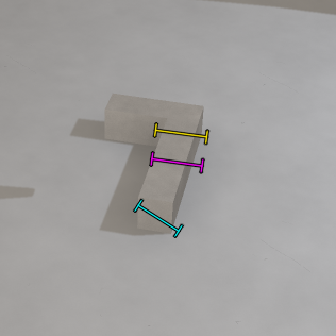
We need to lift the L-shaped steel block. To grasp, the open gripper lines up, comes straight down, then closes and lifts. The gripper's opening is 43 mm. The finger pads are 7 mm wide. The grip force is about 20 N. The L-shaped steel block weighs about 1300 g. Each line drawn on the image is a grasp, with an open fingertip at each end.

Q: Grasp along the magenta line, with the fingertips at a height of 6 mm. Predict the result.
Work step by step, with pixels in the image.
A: Open fingertips: (151, 159) and (201, 165)
Way in: clear.
The fingers overlap it by 25 mm from their tips.
Width at the pads: 26 mm
Once gripped, the pads press on it head-on.
Weight: about 1300 g
Center of mass: (162, 151), 11 mm horizontally from the middle of where it's gripped
The pads can hold that.
Answer: It's held firmly, and lifts cleanly.
